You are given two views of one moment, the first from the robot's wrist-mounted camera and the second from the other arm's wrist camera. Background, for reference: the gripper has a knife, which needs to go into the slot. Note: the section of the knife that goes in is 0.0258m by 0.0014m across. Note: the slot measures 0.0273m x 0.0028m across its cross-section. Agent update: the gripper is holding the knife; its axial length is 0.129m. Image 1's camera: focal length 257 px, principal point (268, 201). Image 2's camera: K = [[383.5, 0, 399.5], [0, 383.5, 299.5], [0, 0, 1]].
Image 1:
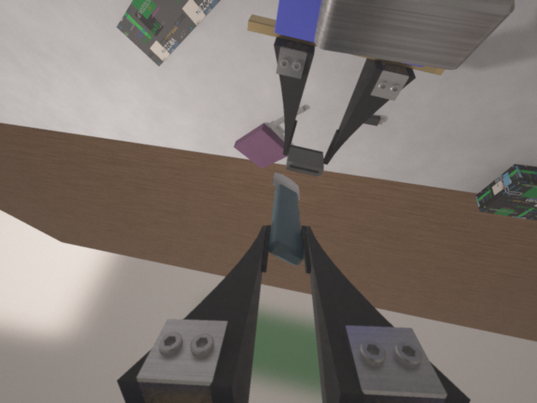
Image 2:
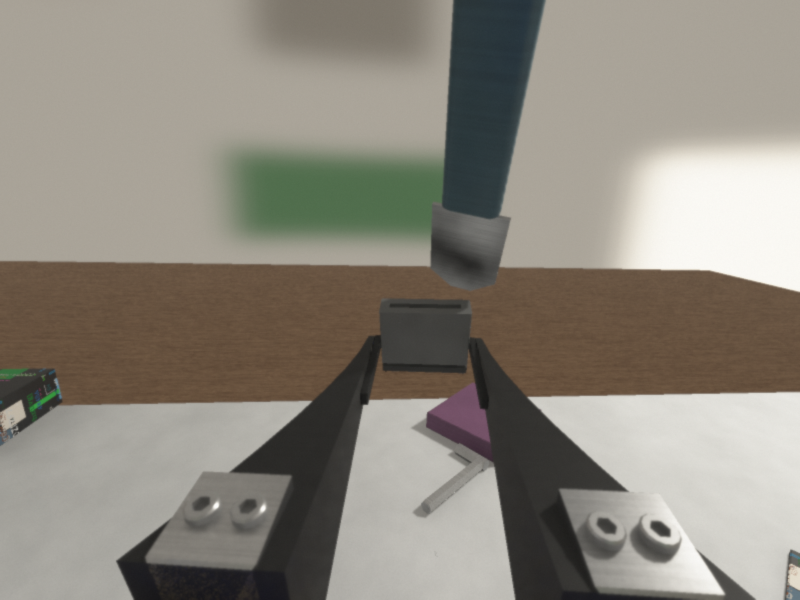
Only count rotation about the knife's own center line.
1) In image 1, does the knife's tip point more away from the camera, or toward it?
away

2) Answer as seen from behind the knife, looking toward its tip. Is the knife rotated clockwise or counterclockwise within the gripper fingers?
clockwise
